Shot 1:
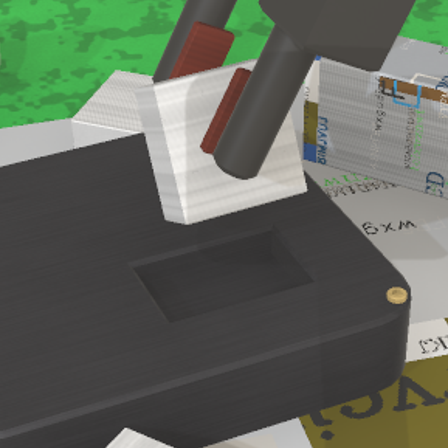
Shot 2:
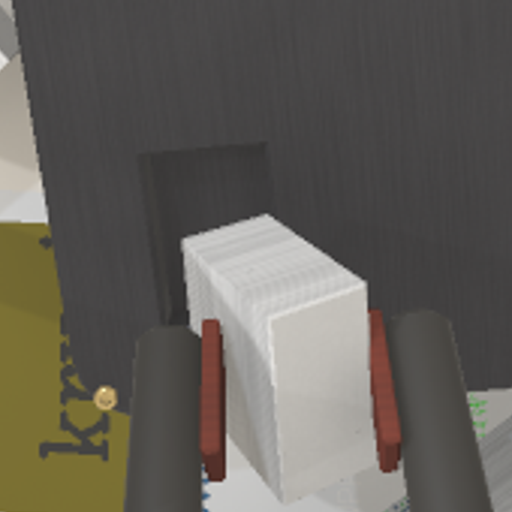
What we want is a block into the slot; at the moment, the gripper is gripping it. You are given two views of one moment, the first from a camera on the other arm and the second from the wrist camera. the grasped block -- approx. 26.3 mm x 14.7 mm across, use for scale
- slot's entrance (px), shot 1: [222, 271]
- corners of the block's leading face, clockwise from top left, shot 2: [180, 238], [266, 213], [279, 365], [197, 396]
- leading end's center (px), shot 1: [235, 206]
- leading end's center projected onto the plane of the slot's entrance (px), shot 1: [235, 258]
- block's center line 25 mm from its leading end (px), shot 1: [208, 85]
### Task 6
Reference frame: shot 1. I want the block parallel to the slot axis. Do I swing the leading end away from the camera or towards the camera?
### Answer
away
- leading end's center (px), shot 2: [231, 304]
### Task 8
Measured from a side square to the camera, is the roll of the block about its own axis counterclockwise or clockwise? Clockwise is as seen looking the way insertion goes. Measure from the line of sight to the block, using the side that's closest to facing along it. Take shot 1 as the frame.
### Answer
counterclockwise
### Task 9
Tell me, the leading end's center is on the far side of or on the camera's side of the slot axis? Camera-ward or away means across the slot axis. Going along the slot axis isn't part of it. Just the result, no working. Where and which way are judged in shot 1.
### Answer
far side
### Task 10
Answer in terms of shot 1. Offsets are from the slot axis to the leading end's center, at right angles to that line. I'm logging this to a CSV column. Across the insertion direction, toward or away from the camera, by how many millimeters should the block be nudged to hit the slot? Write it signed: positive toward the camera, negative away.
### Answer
4.6
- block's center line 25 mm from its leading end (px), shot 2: [315, 384]
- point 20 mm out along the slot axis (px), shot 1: [221, 190]
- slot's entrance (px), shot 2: [214, 241]
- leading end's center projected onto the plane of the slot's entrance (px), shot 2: [235, 263]
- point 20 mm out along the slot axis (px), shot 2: [205, 304]
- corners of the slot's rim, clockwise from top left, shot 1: [132, 264], [271, 226], [315, 278], [169, 319]
